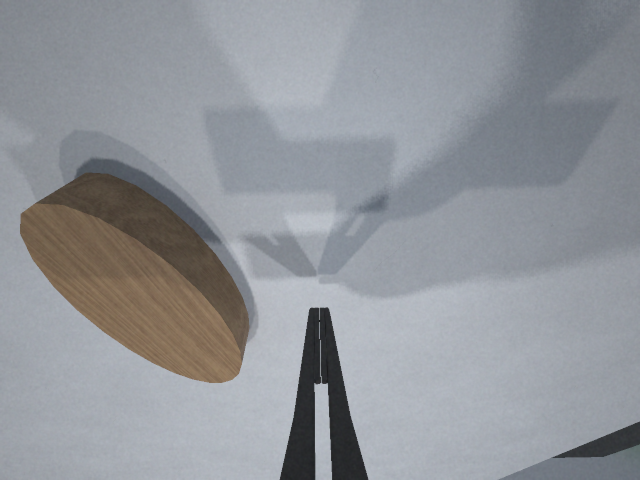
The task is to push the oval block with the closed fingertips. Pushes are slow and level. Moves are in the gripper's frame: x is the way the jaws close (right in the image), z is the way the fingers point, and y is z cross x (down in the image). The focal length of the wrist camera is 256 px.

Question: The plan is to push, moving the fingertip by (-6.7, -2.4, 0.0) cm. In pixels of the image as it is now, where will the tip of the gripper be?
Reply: (149, 277)

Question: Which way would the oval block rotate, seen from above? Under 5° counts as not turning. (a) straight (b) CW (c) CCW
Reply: c

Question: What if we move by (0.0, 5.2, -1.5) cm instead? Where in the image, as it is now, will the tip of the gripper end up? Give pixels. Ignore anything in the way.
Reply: (321, 392)
